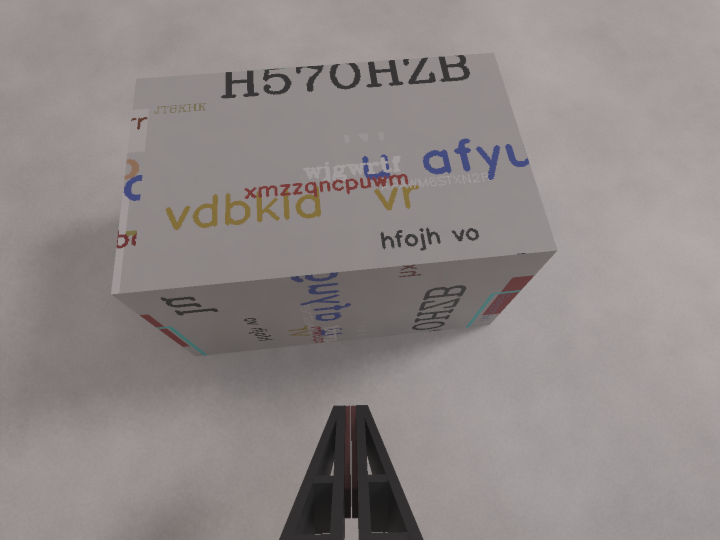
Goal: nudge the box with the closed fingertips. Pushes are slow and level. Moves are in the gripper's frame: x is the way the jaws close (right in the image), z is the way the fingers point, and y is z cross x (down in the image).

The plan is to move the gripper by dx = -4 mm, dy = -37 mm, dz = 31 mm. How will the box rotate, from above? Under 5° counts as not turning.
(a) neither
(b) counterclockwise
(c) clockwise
a

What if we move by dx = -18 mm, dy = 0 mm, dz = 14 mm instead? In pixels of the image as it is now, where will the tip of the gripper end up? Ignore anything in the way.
(285, 388)

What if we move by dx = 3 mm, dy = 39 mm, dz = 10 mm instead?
(364, 515)
